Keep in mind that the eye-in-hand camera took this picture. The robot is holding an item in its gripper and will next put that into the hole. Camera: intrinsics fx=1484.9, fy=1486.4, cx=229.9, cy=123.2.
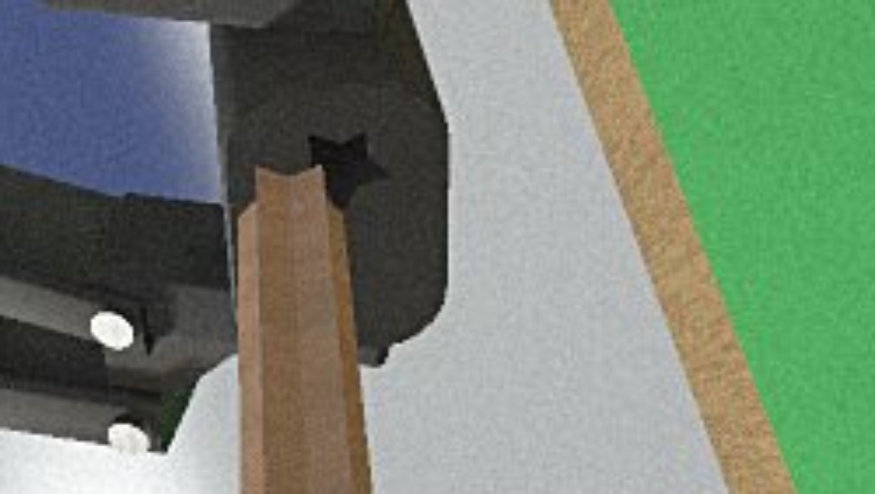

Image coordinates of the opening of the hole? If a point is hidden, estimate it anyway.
[341, 167]
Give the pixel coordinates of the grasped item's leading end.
[289, 201]
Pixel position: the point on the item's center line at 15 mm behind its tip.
[297, 331]
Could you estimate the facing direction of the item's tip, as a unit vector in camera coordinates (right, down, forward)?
[0.00, -0.54, 0.84]
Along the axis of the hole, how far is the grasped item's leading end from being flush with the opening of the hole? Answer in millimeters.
8 mm
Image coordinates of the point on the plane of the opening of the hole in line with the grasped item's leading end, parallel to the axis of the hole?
[279, 138]
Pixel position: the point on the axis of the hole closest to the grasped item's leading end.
[354, 230]
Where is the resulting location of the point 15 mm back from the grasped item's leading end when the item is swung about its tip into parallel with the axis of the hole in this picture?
[310, 333]
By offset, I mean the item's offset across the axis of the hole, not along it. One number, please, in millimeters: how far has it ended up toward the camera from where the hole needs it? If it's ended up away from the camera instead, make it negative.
+4 mm
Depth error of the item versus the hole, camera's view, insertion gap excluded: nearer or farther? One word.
nearer
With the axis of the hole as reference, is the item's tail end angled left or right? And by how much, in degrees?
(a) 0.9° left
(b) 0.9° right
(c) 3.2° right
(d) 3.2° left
d
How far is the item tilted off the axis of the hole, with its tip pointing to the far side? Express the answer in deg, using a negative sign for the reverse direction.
1.3
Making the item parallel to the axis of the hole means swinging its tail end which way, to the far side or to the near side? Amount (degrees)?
1.3° to the far side
